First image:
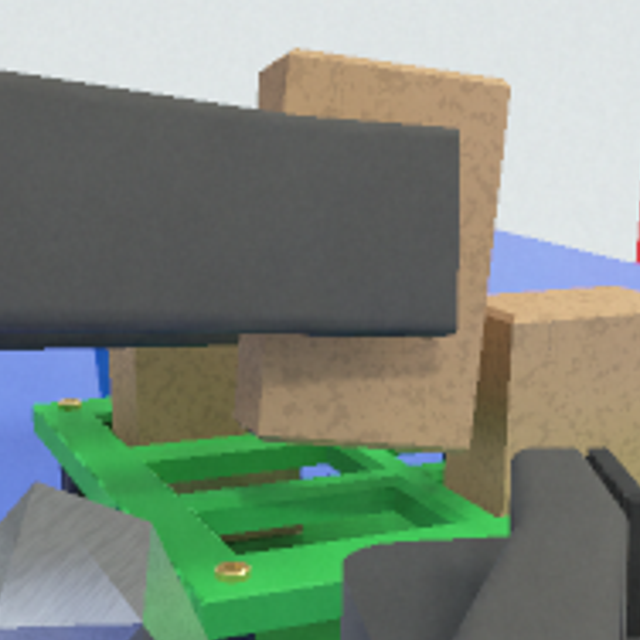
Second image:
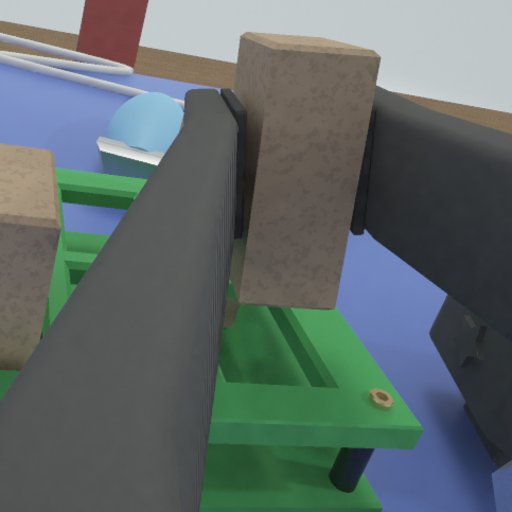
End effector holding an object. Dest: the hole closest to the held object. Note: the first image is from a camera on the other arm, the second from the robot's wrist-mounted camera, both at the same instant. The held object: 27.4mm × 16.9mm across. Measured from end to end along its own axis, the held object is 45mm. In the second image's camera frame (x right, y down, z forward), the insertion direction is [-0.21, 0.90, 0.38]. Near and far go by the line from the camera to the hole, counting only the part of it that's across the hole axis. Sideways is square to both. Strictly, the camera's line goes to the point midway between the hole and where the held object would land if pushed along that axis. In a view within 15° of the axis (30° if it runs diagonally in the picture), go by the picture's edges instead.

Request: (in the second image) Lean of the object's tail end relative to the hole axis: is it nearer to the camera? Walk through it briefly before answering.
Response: If it were straight, the object would be seen about 61° from end-on
It's seen about 66° from end-on
Its tail end leans 66 - 61 = 5° further from the camera, so its tip points nearer to the camera
Final answer: no
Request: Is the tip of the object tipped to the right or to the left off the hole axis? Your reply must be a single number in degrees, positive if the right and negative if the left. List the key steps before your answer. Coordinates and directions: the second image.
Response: Tip at (268, 274)
30 mm back along its center line: (290, 124)
If it were straight, that would be at (317, 133)
The difference has a component of 28.9 px to the left
At about 5.74 px/mm, that's 28.9 / 5.74 = 5.0 mm
Its tail end leans asin(5.0 / 30) = 10° that way, so its tip points to the right
Final answer: 10
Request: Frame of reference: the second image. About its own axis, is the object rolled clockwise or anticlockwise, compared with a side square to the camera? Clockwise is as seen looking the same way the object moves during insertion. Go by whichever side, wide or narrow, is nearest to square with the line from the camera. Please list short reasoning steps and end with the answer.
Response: Across its tip, its midline runs from (229, 272) to (306, 277)
Square to the camera, that would run from (229, 267) to (308, 282)
So it's rolled about 17° anticlockwise
Final answer: anticlockwise
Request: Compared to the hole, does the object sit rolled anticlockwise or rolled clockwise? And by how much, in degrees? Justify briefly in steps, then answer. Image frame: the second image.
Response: Across its tip, its midline runs from (229, 272) to (306, 277)
Matched to the hole, that would run from (231, 275) to (304, 274)
So it's rolled about 9° clockwise
Final answer: 9° clockwise
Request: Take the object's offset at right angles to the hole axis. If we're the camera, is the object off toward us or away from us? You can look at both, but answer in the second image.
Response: away from us
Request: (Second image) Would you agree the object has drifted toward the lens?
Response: No
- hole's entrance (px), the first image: (325, 511)
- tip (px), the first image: (348, 440)
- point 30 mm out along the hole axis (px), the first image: (324, 283)
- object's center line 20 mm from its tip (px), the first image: (362, 283)
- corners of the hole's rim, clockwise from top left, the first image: (194, 504), (395, 478), (459, 519), (242, 550)
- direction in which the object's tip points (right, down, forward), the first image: [-0.09, 0.97, 0.23]
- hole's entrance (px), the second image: (252, 323)
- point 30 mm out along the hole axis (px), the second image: (299, 189)
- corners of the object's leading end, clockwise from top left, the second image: (219, 245), (289, 250), (327, 310), (242, 304)
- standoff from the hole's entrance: 9.9 mm
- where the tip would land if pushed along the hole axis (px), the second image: (253, 315)
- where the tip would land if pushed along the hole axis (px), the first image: (347, 512)
